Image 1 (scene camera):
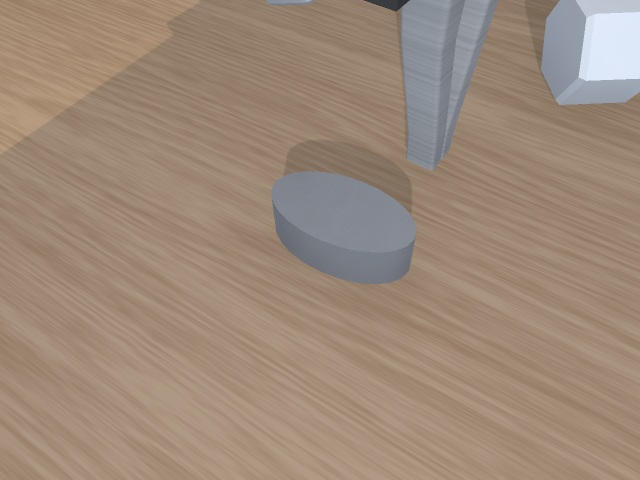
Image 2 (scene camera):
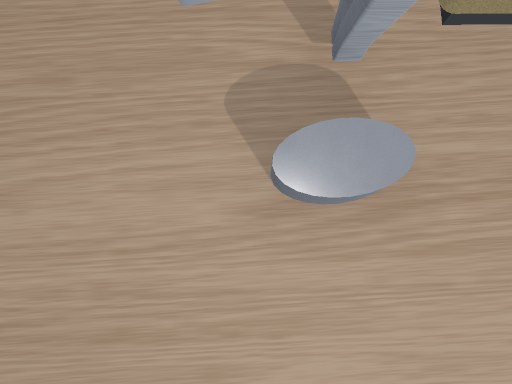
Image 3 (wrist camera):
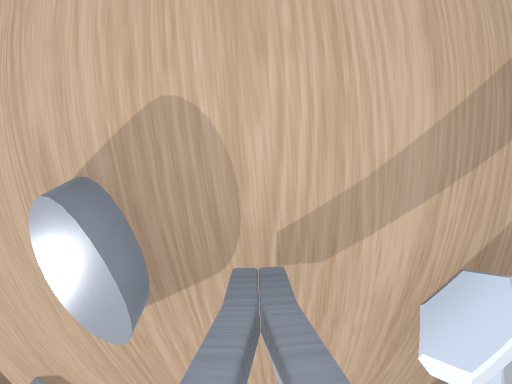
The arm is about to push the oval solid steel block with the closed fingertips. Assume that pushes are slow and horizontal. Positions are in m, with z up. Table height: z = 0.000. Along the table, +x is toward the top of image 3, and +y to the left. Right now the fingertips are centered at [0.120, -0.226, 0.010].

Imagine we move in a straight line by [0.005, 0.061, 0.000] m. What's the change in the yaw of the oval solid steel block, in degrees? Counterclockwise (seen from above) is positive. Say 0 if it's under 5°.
0
